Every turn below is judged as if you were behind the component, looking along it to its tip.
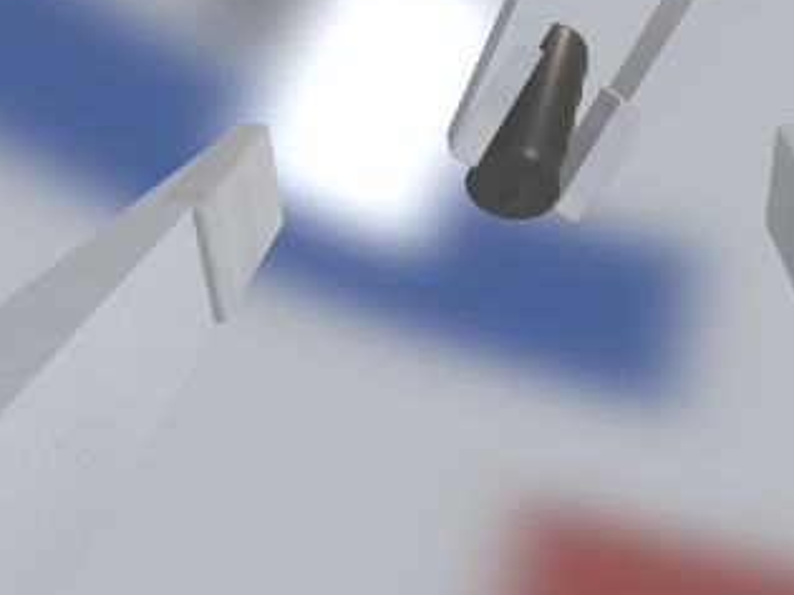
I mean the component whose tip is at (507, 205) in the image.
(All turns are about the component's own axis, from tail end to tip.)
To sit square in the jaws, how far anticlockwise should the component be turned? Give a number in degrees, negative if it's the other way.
-11.4
